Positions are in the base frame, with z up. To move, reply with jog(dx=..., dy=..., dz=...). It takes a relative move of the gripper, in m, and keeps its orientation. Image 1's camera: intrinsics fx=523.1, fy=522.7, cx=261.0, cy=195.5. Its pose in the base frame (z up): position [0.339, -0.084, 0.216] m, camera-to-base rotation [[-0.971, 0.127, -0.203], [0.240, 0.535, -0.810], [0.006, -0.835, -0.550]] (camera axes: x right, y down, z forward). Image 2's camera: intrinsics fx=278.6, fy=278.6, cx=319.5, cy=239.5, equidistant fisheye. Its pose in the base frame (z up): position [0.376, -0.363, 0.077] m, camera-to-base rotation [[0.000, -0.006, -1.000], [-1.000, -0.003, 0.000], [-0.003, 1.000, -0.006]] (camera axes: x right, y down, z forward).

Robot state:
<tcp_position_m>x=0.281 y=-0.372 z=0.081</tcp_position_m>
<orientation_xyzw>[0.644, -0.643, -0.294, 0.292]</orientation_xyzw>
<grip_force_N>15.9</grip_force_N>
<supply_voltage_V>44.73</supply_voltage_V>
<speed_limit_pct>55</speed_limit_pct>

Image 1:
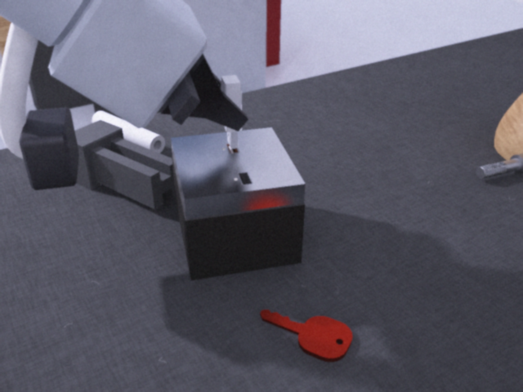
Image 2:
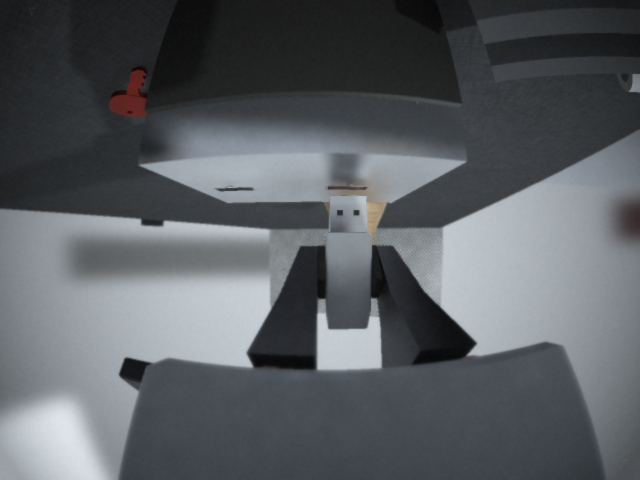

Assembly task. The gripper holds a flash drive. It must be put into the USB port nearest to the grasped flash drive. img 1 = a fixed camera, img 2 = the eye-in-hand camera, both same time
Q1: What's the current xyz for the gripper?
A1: x=0.281 y=-0.372 z=0.081
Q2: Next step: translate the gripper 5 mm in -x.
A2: jog(dx=-0.005, dy=0.000, dz=0.000)
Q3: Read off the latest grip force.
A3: 15.9 N
